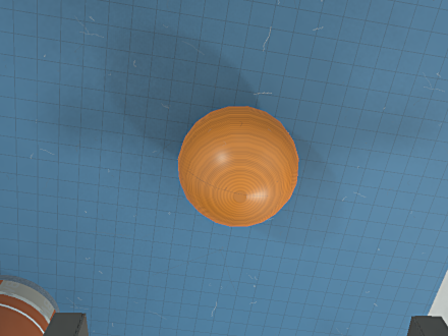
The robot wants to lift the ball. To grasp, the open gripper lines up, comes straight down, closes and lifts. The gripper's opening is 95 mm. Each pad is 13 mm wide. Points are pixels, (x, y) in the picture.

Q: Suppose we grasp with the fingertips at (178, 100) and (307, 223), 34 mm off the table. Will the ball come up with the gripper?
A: Yes.
